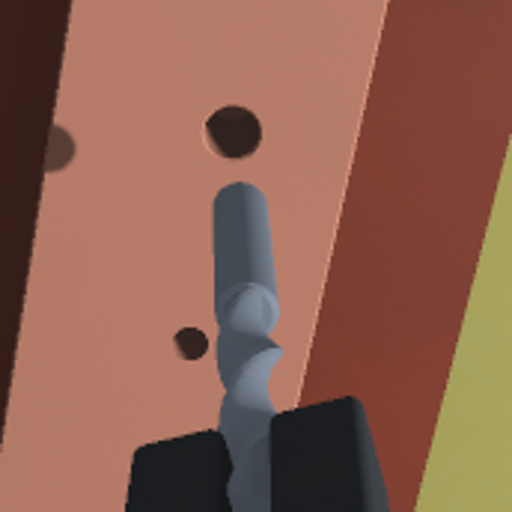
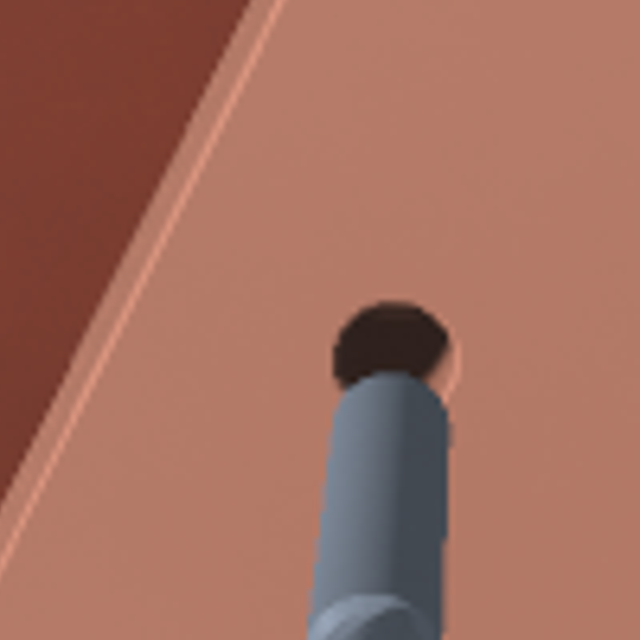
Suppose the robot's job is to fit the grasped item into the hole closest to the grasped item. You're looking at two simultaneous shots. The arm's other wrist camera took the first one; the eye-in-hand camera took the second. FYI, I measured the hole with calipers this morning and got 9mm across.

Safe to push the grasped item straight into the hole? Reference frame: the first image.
Not yet. Move the grasped item 1.2 mm left and 3.7 mm closer to the camera. Then guide it straight in.
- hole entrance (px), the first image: (231, 133)
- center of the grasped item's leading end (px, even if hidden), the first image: (239, 206)
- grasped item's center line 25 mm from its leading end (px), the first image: (244, 268)
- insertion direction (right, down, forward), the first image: [-0.02, -0.35, 0.94]
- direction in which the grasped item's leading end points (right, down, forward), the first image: [-0.04, -0.35, 0.94]
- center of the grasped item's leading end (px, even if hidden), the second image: (391, 425)
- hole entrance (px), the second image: (396, 361)
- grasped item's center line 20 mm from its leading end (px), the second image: (383, 531)
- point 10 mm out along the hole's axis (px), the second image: (395, 405)
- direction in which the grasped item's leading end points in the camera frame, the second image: [0.04, -0.35, 0.94]
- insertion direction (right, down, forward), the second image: [0.02, -0.35, 0.94]
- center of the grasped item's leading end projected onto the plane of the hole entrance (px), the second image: (393, 312)
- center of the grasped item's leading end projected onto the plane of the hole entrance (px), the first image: (239, 154)
